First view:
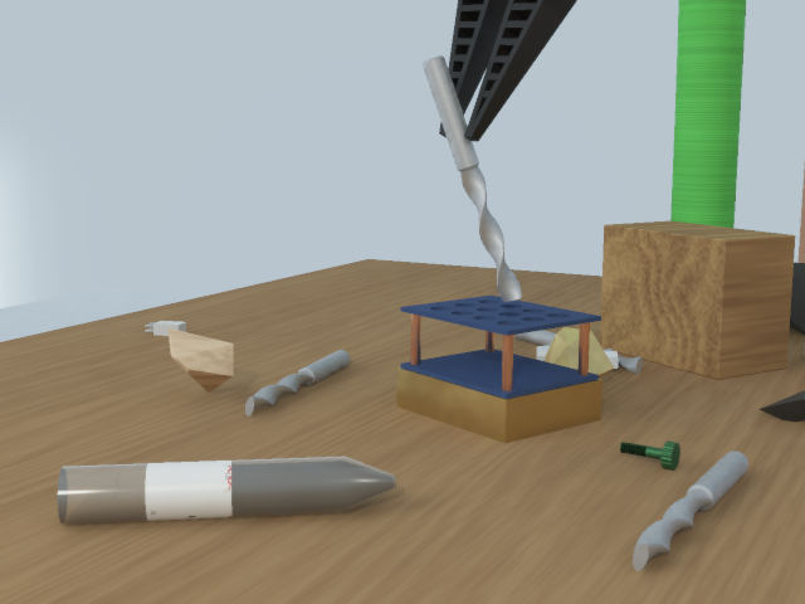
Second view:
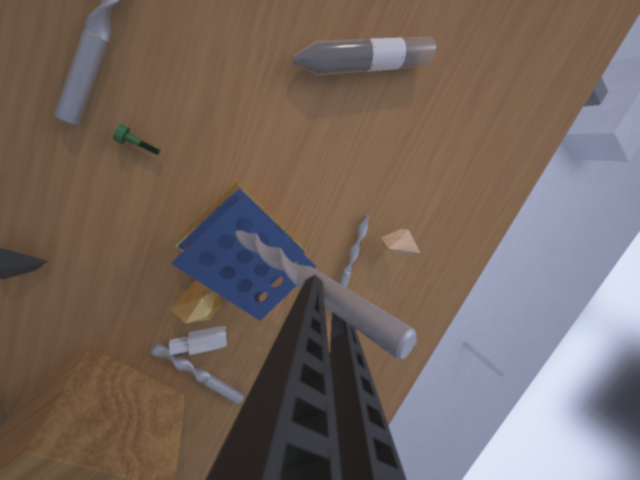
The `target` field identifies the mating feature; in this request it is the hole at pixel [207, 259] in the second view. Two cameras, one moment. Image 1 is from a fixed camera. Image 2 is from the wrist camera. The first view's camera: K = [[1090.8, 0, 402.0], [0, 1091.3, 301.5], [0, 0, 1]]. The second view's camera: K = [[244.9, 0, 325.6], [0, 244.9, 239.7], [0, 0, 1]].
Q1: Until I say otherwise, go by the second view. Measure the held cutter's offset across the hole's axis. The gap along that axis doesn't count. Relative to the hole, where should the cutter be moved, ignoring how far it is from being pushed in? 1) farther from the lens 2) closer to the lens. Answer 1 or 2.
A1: 1
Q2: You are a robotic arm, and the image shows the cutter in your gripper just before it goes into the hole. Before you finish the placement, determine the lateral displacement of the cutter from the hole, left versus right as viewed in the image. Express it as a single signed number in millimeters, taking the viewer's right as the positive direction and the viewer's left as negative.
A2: +22.3 mm
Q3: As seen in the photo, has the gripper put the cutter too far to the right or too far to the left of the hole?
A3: It has put it too far to the right.
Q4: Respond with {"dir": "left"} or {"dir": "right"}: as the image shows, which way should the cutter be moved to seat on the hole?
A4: {"dir": "left"}
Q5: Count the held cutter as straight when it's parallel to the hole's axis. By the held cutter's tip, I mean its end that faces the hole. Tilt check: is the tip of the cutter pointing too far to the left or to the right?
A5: left
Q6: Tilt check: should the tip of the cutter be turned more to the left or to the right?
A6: right
